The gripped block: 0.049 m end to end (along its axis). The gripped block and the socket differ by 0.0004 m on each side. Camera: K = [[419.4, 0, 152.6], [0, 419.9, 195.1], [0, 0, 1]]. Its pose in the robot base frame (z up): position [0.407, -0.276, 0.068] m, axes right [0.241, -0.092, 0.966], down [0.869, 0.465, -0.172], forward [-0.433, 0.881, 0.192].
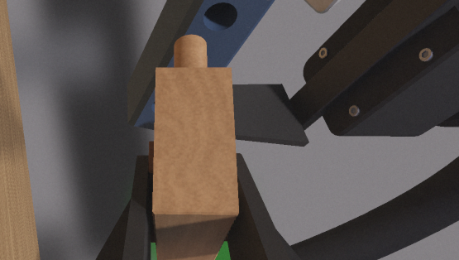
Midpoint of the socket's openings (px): [188, 67]
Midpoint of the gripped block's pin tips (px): [186, 89]
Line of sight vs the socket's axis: 46°
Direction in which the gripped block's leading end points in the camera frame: [0.02, -0.94, 0.35]

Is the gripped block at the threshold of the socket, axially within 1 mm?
No
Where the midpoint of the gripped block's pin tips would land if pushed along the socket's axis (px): [184, 68]

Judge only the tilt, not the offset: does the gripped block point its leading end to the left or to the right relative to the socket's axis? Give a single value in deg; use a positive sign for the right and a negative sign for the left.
4

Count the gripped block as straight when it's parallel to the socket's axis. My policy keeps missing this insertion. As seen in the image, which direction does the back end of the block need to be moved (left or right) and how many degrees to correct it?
Right, 4 degrees

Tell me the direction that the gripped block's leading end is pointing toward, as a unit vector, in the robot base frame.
[-0.96, -0.13, 0.25]

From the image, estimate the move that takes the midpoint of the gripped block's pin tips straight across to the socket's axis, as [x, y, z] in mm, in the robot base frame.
[0.3, -0.3, 1.2]

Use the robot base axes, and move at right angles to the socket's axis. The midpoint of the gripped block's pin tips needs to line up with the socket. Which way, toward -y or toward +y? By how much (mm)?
0 mm

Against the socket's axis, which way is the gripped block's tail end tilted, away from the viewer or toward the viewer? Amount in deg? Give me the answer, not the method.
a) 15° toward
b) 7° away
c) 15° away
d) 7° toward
b

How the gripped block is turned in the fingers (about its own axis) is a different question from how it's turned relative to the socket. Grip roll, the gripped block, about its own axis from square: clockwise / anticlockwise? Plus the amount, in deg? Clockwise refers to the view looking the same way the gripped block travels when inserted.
0°

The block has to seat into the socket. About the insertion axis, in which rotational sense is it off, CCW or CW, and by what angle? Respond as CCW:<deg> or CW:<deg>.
CCW:23

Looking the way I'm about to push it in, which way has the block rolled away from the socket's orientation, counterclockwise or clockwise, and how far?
Counterclockwise, 23°.
